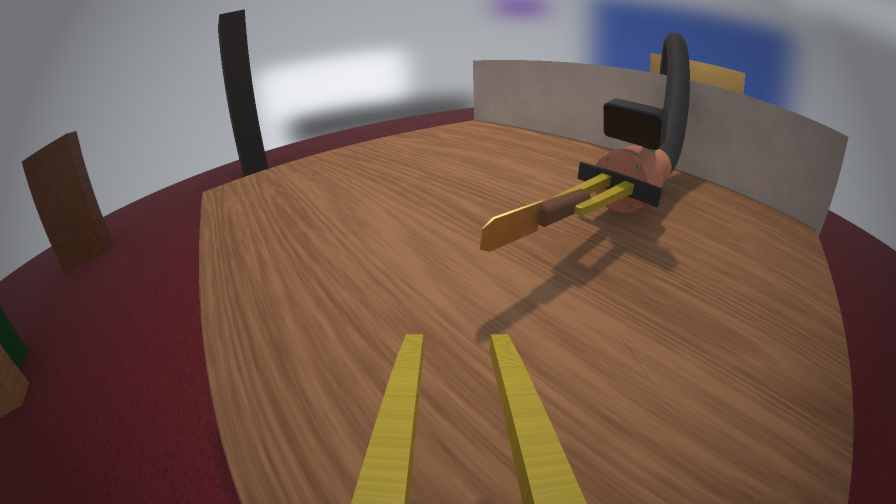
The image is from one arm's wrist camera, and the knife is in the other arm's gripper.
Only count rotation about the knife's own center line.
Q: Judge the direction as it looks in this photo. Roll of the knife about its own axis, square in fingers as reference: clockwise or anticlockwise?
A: Clockwise
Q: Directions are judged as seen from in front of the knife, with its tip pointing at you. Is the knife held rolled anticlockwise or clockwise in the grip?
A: Clockwise
